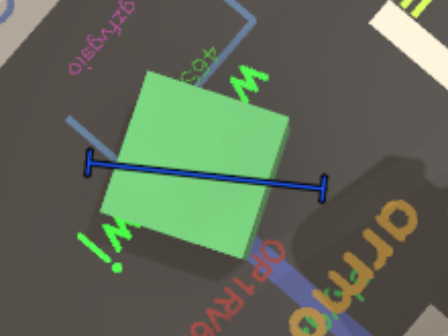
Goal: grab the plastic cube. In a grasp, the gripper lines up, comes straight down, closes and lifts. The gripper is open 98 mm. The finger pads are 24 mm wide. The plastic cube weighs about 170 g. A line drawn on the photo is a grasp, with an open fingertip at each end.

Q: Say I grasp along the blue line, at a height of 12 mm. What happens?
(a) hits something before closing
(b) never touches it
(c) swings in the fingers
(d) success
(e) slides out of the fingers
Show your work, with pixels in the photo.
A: Open fingertips: (88, 162) and (323, 188)
Way in: clear.
The fingers overlap it by 45 mm from their tips.
Width at the pads: 62 mm
Once gripped, the pads press on it about 10° from head-on.
Weight: about 170 g
Center of mass: (199, 169), 1 mm horizontally from the middle of where it's gripped
The pads can hold that.
Answer: d
